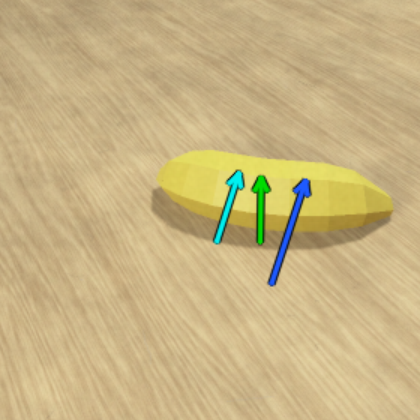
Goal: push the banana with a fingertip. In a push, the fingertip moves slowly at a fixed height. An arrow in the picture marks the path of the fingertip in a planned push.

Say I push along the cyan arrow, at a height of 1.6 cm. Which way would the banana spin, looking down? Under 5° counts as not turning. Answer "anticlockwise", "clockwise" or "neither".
clockwise
